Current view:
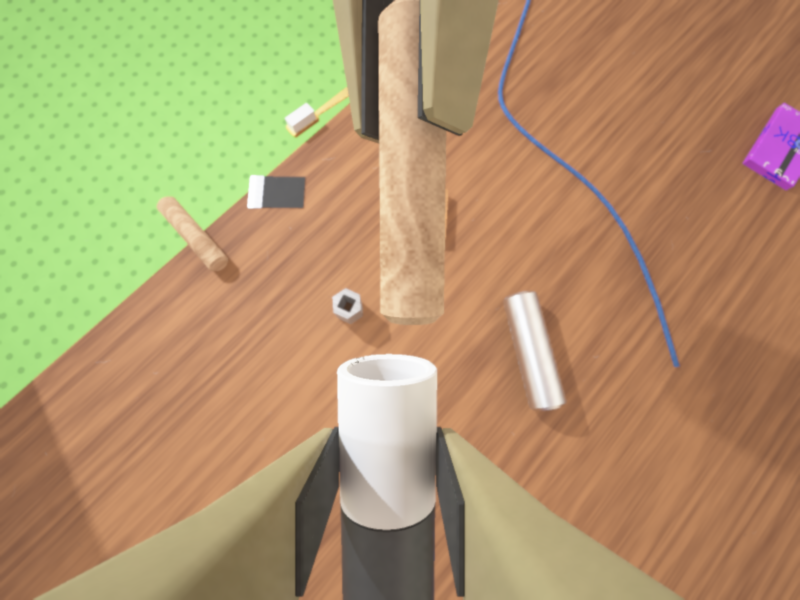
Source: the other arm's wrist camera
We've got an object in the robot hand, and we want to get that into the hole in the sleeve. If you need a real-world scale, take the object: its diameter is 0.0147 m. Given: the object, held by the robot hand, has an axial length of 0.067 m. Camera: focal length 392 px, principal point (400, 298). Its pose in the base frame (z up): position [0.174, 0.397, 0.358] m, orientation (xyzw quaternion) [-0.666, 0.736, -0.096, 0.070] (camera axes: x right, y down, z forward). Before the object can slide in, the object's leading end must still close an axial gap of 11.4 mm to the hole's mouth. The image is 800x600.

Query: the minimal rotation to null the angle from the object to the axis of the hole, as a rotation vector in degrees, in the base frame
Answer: [0, 0, 0]
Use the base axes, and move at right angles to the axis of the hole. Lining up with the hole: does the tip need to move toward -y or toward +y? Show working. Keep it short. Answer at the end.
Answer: Move to the right ≈ -5.8 mm, along [-0.10, -0.99, 0.02]
Move away from the viewer ≈ 0.5 mm, along [0.35, -0.06, -0.94]
y: -5.8 × -0.99 + 0.5 × -0.06 = 5.7 mm
Answer: +y
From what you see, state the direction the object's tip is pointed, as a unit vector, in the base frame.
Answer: [-0.93, 0.09, -0.35]
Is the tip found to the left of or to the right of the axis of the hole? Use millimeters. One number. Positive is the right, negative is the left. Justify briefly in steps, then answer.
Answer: Tip at (412, 320), hole at (387, 367)
Gap along the axis ≈ 11.4 mm
Pushed straight in, it lands at (411, 367)
Its miss has a component of 24.3 px to the right
Scale that way ≈ 4.2 px/mm
Offset = 24.3 / 4.2 = 5.8 mm
Answer: 5.8
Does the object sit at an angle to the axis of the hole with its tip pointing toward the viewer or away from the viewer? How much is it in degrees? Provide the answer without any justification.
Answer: 0°
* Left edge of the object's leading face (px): (389, 320)
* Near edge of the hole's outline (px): (386, 380)
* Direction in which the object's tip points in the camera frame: [0.00, 0.99, 0.12]
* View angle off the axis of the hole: 73°
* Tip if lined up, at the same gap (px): (387, 320)
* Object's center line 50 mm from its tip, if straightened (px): (412, 94)
